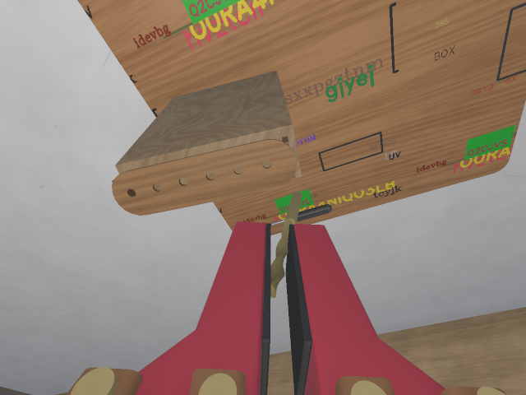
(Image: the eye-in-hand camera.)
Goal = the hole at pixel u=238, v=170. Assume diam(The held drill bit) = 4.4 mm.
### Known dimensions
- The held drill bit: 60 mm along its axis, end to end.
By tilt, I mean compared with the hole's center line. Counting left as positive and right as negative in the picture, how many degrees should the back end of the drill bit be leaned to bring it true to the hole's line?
-11°
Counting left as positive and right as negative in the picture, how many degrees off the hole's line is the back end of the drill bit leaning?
11°
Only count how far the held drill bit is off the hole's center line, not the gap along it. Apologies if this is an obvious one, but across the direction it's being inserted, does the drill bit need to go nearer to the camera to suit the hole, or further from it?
nearer
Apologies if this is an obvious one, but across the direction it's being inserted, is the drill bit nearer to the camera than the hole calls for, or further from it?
further
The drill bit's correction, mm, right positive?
-29 mm
